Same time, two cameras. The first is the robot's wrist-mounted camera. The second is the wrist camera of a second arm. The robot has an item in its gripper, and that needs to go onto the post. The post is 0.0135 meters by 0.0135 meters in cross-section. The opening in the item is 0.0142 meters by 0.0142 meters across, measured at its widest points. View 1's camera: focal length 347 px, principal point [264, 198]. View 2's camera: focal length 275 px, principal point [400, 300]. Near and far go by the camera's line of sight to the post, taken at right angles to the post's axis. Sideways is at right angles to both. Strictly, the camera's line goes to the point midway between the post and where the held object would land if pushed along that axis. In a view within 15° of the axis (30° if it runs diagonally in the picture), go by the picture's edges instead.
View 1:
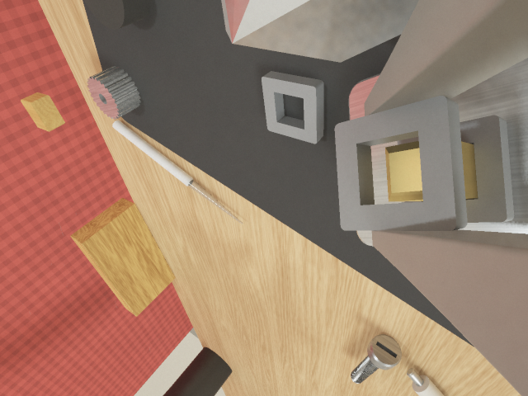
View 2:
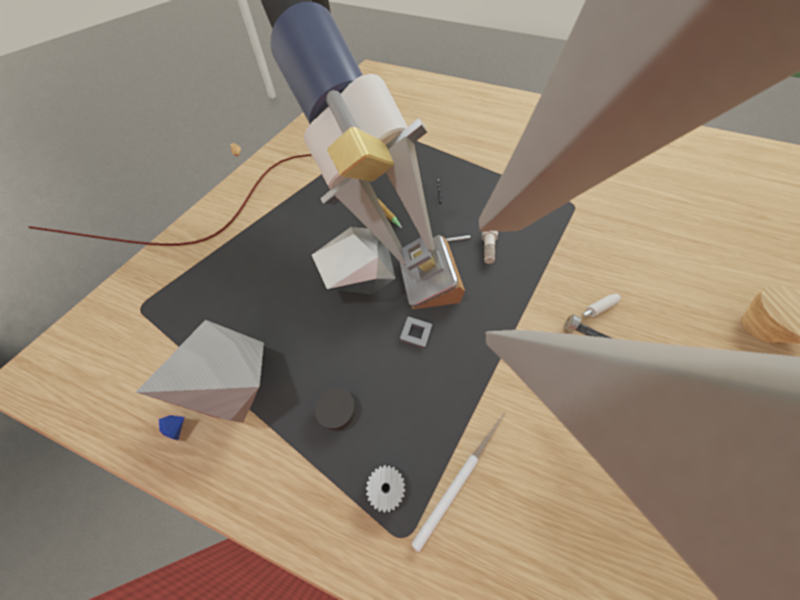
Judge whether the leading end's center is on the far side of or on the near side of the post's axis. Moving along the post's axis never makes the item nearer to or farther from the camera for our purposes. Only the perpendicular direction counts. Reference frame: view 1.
far side

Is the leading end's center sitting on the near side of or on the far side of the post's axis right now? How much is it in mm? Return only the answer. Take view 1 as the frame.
far side, 1 mm

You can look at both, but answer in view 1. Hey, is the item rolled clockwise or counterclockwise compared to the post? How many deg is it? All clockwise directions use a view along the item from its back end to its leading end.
0°
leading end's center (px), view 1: [401, 171]
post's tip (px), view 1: [409, 170]
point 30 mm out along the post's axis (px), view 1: [324, 162]
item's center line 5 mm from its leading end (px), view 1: [390, 170]
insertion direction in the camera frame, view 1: [0.76, -0.01, 0.65]
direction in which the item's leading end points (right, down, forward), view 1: [0.74, -0.01, 0.67]
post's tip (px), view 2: [418, 255]
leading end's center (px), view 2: [418, 255]
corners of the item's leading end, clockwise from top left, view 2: [405, 251], [426, 239], [432, 258], [409, 271]
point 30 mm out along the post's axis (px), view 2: [402, 239]
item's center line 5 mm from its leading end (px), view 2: [415, 252]
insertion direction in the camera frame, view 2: [0.56, 0.34, 0.76]
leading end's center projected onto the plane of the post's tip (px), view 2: [419, 255]
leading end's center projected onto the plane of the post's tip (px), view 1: [404, 172]
